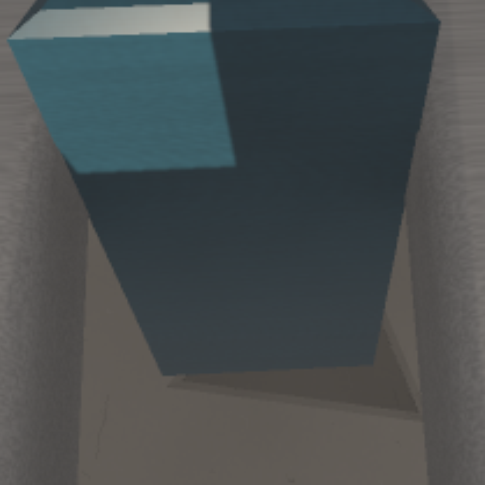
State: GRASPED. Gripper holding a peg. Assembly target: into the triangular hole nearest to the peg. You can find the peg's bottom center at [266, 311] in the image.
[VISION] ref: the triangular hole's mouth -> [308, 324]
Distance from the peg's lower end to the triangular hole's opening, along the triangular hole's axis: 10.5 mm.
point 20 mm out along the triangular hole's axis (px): [305, 313]
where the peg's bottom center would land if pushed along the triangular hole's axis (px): [270, 317]
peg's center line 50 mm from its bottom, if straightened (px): [237, 269]

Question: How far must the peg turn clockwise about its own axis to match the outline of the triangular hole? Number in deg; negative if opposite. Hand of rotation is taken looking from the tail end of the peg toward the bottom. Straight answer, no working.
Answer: 10

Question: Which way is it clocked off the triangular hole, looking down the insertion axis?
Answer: Counterclockwise

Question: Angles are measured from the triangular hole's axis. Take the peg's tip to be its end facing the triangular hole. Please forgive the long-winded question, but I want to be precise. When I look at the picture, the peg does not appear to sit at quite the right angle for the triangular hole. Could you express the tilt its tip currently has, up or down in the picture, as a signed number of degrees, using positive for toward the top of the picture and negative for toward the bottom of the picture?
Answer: -11°

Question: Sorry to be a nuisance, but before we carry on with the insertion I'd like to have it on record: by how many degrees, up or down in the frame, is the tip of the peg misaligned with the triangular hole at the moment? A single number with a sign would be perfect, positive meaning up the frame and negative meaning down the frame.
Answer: -11°

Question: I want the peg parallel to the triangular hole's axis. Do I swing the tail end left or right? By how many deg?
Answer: left, 1 degree

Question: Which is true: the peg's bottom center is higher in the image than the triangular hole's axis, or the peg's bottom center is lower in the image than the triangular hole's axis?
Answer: higher

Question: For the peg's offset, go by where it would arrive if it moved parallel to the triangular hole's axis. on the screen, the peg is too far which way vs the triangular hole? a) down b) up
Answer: b
